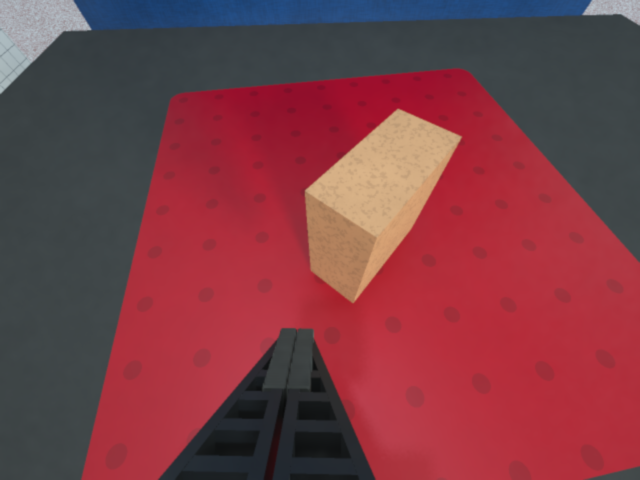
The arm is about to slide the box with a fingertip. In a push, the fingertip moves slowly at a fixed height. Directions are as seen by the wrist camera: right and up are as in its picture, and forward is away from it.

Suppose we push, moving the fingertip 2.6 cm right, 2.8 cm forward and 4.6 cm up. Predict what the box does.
It slides along with almost no turn.

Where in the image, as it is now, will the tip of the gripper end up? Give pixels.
[350, 237]

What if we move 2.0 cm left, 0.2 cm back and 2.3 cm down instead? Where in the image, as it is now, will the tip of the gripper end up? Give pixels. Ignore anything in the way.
[249, 400]

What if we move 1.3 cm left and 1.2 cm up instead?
[267, 318]

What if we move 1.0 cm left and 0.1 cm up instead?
[274, 342]

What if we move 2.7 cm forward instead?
[301, 324]
